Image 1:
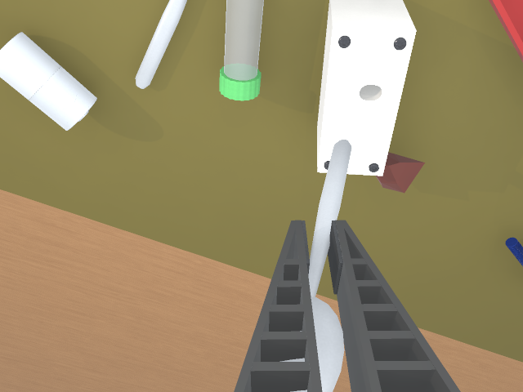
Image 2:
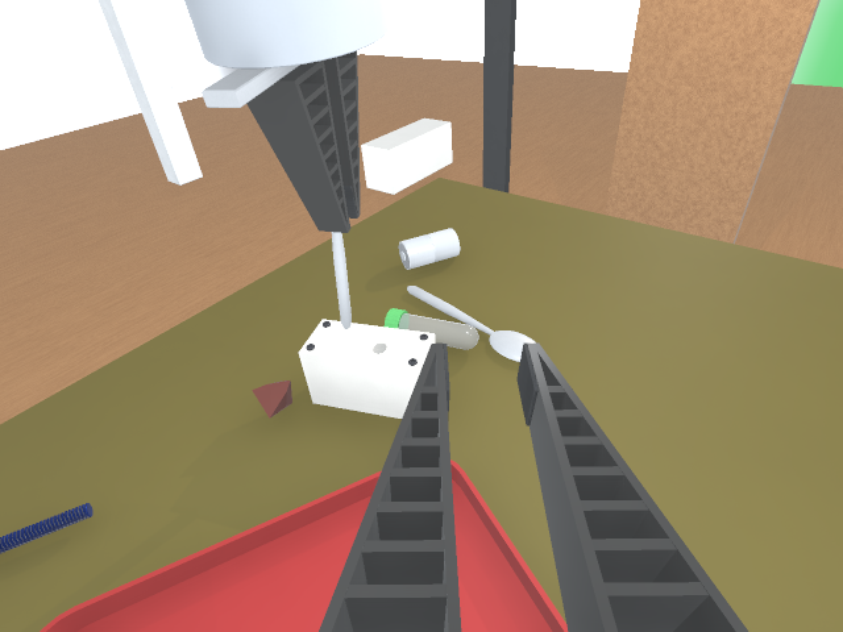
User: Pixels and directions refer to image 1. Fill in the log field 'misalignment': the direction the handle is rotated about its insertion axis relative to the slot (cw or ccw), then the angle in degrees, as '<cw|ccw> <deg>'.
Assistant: ccw 15
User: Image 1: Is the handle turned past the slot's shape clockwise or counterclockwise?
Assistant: counterclockwise
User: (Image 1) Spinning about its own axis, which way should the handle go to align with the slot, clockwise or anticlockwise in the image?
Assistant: It should go clockwise.
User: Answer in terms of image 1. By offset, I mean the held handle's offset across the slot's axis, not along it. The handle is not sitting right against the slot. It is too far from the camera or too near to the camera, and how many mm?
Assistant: Too far from the camera, by 21 mm.
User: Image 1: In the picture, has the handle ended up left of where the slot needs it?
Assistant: Yes
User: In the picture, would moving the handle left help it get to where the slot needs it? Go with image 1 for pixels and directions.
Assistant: No
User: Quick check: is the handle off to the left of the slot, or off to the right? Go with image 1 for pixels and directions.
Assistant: It's off to the left.
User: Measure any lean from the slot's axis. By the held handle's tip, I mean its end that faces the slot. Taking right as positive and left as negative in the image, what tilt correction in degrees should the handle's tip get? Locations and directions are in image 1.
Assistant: -10°
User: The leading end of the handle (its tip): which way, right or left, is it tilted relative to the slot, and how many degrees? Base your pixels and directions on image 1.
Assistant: Right, 10°
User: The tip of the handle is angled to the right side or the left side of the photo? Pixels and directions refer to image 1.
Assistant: It is angled to the right side.
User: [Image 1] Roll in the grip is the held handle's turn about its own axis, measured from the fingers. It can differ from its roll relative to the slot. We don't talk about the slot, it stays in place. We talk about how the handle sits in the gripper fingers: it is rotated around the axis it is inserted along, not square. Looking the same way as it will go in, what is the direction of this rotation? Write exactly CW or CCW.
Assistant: CCW
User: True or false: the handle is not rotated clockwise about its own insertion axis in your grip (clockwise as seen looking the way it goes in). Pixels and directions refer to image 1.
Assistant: True
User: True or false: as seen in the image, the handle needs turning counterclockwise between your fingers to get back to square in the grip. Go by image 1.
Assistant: False
